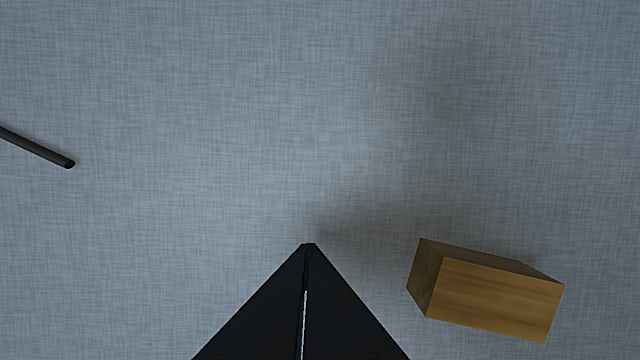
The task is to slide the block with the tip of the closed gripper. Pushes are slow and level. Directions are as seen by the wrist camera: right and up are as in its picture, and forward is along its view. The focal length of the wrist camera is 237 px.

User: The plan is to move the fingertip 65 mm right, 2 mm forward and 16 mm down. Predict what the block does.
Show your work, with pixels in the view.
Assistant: The push goes from (308, 247) to (429, 275).
In the view, it goes mostly right.
The center of mass is at (477, 286).
The push's line passes through the center of mass.
Pushing right, through the center of mass, slides it with almost no turn.
Answer: It slides along with almost no turn.

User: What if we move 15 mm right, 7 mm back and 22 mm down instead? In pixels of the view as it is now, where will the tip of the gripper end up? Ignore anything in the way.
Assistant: (337, 296)
